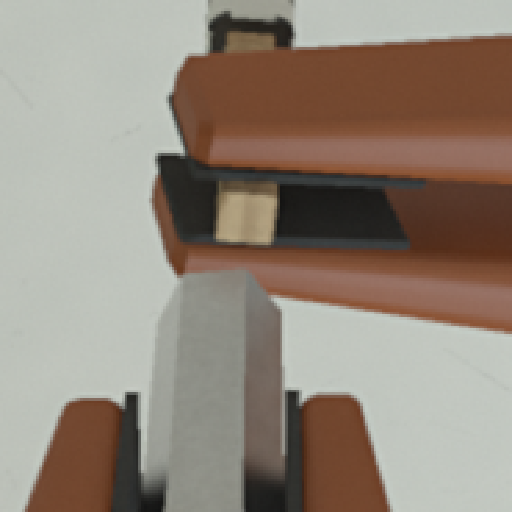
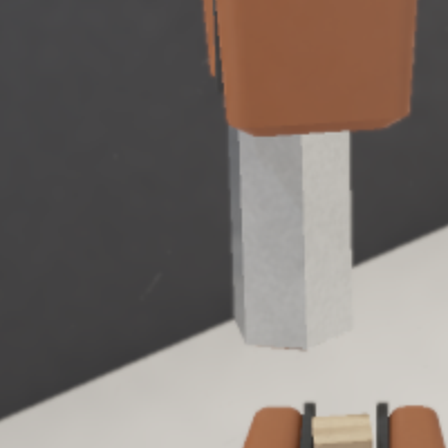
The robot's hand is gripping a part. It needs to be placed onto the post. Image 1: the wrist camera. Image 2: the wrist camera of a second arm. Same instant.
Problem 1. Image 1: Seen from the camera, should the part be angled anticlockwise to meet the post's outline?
Yes
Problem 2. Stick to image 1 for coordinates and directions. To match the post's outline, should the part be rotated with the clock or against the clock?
against
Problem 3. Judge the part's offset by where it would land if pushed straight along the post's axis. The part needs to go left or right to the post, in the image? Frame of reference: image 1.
Right
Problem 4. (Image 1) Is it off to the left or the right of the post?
left
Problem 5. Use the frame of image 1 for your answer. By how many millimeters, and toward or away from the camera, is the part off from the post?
4.8 mm away from the camera.
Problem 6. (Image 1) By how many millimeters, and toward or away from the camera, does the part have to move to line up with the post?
4.8 mm toward the camera.
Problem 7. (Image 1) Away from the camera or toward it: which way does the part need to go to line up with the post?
toward
